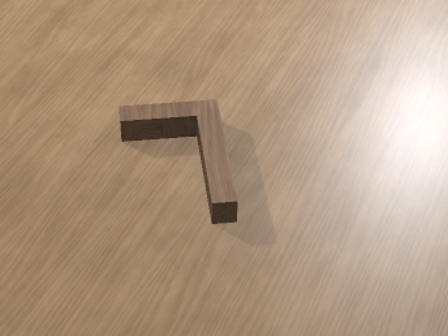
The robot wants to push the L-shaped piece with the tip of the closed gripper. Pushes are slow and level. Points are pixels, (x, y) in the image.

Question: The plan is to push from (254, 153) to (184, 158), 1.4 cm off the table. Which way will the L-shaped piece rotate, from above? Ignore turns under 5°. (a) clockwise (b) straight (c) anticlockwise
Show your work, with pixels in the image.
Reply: In the image, it goes mostly left.
The center of mass is at (194, 145).
The push's line passes below the center of mass.
Pushing left, below the center of mass, turns it clockwise.
Answer: a
